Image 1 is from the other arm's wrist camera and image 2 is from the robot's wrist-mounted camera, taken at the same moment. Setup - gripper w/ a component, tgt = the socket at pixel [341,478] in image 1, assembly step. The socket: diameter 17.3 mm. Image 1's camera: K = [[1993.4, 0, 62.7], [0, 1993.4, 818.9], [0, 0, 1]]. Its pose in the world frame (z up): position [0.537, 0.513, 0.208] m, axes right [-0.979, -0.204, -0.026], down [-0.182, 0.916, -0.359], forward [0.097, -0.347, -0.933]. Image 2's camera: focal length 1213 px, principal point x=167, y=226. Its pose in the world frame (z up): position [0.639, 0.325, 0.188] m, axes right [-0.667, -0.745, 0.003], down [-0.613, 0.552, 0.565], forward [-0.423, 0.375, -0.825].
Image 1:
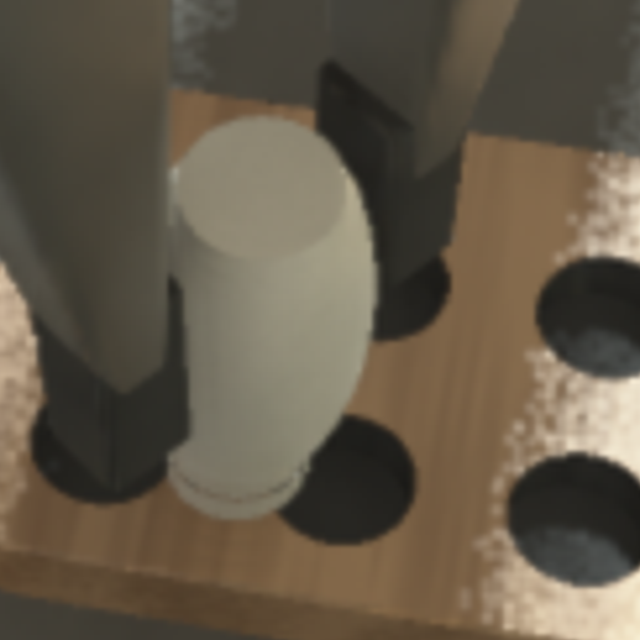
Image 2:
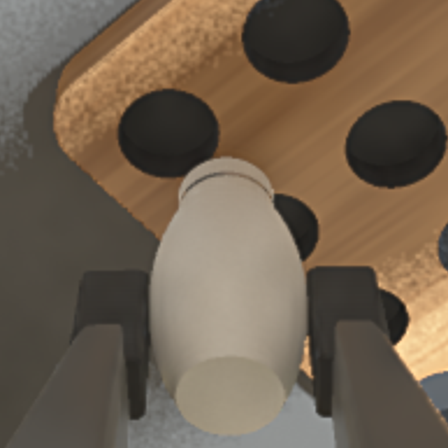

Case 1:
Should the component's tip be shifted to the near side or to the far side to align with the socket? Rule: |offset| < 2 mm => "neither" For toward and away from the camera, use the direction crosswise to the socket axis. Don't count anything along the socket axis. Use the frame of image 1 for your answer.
neither

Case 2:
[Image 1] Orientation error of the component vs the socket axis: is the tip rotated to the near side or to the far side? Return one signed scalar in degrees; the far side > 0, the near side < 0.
+2

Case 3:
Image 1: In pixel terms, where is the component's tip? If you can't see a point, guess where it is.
x=235, y=458

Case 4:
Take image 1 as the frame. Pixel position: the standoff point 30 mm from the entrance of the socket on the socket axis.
x=372, y=321

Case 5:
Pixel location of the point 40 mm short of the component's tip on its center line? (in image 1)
x=255, y=249

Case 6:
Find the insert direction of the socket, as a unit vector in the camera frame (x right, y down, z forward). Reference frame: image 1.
[0.03, 0.36, 0.93]

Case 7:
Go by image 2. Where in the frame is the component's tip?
x=225, y=195

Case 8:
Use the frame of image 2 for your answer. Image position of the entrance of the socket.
x=270, y=234

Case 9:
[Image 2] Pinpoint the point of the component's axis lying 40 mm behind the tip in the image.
x=228, y=351

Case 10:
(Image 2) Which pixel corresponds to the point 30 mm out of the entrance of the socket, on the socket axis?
x=284, y=343

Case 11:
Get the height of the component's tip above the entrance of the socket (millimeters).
1.0 mm

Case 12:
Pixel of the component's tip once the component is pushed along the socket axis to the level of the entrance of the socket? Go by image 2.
x=225, y=192

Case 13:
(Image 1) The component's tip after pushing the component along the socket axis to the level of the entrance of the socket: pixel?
x=234, y=462

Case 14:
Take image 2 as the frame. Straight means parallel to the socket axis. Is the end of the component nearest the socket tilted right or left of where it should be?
right

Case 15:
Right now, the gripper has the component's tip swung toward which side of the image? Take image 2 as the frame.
Right

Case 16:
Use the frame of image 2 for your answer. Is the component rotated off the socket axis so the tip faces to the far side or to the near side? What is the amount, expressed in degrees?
Near side, 1°

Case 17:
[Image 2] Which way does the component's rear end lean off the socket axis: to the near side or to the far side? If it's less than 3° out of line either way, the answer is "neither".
neither

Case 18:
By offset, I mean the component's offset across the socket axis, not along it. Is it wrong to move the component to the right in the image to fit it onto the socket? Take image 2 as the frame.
No

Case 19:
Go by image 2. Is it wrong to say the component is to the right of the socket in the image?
Yes
